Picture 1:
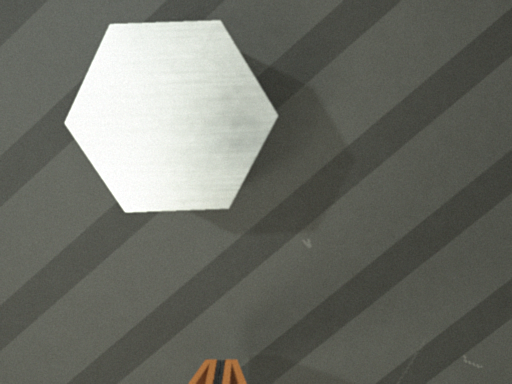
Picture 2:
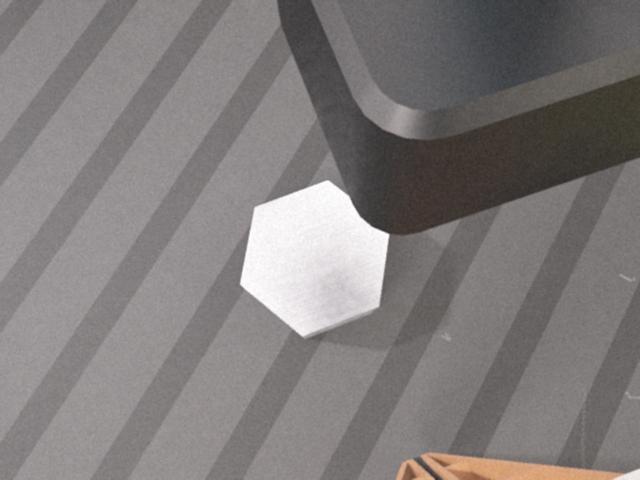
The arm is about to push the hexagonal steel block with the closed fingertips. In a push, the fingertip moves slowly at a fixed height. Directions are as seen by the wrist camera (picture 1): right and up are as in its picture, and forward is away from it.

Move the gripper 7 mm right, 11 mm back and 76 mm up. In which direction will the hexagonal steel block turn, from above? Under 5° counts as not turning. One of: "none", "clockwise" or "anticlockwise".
anticlockwise

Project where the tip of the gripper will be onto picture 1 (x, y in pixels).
(243, 113)

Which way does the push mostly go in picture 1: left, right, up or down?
up

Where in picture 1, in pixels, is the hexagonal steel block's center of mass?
(181, 120)

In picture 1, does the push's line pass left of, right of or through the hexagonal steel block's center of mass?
Right of it
